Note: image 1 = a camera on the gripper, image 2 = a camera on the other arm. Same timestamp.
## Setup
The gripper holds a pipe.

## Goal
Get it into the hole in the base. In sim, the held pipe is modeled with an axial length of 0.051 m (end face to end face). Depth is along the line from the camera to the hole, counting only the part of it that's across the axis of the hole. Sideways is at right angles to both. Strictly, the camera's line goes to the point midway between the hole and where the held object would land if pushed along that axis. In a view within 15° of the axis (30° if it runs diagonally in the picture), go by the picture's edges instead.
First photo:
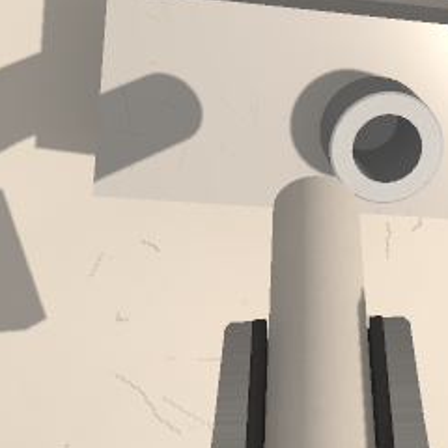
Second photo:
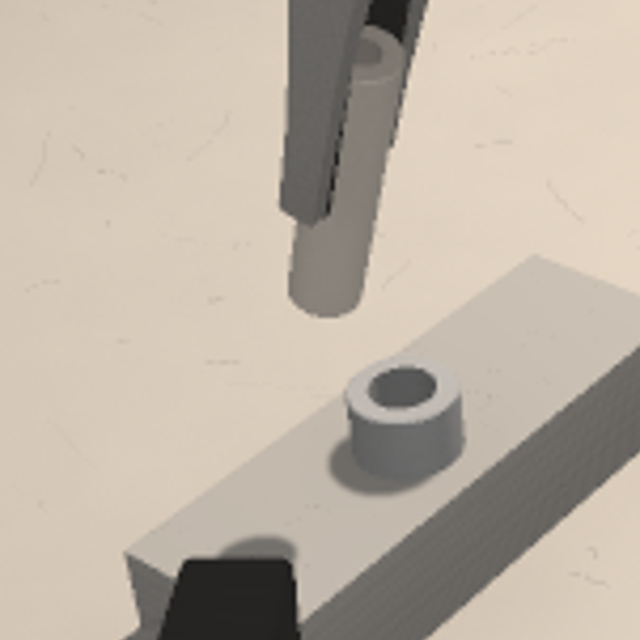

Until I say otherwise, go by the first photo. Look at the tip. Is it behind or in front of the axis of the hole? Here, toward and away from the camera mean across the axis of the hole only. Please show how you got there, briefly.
The first photo: tip at x=315, y=209, hole at x=387, y=148
The second photo: tip at x=325, y=288, hole at x=402, y=387
Let g be the gap along the axis, d the offset away from the first photo's camera, and s the offset to the right in the first photo
s ≈ -13.8 mm
In the first photo it looks 1.1 mm out along the axis: 0.33 g + 0.94 d + 0.11 s = 1.1
In the second photo it looks 16.7 mm out along the axis: 0.81 g - 0.11 d + 0.58 s = 16.7
Solving: g = 29.5 mm, d = -7.6 mm
Final answer: in front
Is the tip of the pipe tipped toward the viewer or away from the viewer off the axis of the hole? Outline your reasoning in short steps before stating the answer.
Tip at x=315, y=209
30 mm back along its center line: x=318, y=378
If it were straight, that would be at x=351, y=299
The difference has a component of 60.7 px away from the viewer
At about 8.13 px/mm, that's 60.7 / 8.13 = 7.5 mm
Its rear end leans asin(7.5 / 30) = 14° that way, so its tip points toward the viewer
Final answer: toward
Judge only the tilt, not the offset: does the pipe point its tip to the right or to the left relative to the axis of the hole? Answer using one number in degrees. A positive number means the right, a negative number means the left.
+15
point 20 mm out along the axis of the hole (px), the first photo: x=413, y=185
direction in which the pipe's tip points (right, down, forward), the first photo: [-0.07, -0.56, 0.83]
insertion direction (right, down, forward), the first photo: [-0.20, -0.24, 0.95]
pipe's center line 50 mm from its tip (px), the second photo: x=362, y=57
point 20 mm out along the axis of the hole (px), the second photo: x=391, y=290
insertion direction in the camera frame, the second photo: [0.03, 0.82, 0.57]
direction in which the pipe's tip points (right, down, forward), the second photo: [-0.21, 0.62, 0.76]
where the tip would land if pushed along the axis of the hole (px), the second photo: x=345, y=438
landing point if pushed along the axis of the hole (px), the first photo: x=292, y=150
